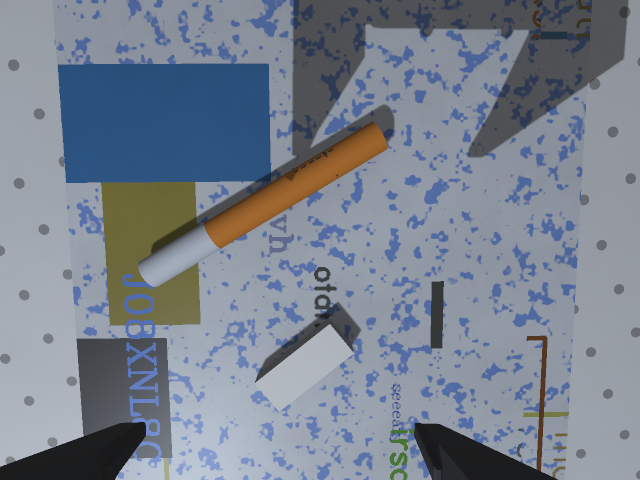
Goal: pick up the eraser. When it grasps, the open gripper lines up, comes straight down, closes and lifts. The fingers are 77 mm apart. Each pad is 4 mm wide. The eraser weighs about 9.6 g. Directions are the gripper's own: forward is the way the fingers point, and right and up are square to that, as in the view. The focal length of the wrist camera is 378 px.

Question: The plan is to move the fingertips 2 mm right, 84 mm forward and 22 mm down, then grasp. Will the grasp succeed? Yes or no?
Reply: No

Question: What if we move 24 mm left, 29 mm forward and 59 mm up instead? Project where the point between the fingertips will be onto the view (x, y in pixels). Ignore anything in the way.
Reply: (219, 220)
